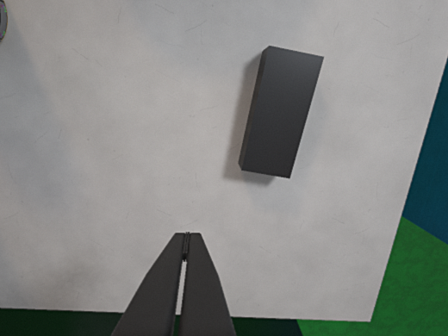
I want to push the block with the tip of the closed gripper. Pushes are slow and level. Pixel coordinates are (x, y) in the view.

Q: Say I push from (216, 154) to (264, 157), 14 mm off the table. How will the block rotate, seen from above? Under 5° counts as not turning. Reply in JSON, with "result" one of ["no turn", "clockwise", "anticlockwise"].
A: {"result": "anticlockwise"}

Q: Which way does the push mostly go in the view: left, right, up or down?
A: right
